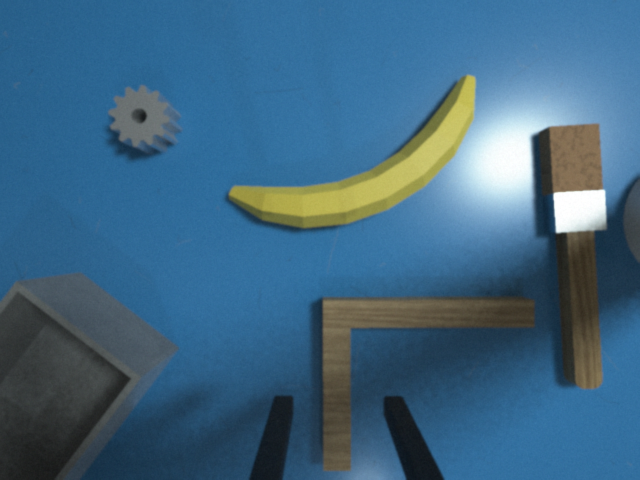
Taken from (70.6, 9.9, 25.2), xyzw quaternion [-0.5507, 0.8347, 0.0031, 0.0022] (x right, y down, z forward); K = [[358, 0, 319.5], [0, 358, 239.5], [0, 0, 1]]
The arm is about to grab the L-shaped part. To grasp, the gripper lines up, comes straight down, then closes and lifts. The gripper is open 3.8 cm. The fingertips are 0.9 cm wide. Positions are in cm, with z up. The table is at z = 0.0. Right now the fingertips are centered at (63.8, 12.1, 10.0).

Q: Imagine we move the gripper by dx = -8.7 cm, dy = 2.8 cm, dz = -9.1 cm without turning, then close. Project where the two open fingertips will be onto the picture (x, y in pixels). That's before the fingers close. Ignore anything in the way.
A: (316, 475) and (372, 475)

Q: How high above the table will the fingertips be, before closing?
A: 0.8 cm

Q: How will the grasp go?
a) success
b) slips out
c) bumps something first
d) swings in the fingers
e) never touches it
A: e

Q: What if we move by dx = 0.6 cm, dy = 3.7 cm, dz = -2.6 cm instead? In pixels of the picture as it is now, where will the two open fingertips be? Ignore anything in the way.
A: (225, 398) and (301, 399)

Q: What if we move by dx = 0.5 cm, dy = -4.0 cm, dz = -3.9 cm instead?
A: (365, 333) and (436, 333)

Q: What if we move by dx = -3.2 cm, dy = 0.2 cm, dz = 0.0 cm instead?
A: (318, 474) and (407, 474)

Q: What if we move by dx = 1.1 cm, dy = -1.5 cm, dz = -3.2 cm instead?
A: (317, 343) and (391, 344)

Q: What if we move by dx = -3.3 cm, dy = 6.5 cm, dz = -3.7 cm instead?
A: (211, 477) and (282, 477)

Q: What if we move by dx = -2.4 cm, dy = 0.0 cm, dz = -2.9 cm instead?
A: (317, 422) and (392, 422)

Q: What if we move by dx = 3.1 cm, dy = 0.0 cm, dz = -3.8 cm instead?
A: (276, 317) and (347, 317)

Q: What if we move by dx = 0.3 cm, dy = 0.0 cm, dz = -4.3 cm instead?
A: (298, 363) and (367, 363)
